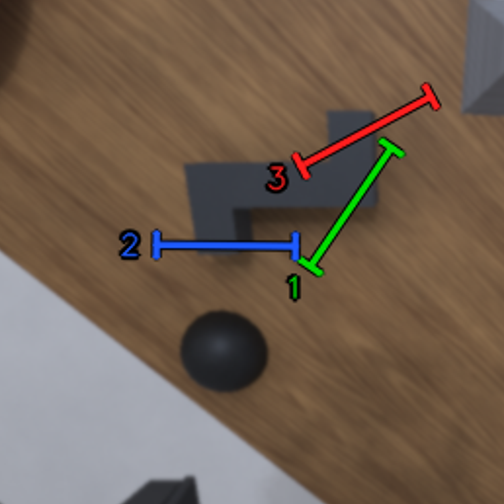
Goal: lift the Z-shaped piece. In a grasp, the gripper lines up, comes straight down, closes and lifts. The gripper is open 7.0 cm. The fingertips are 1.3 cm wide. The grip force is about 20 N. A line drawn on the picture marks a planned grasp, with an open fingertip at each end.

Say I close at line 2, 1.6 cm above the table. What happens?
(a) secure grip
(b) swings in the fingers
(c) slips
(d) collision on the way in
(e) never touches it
a
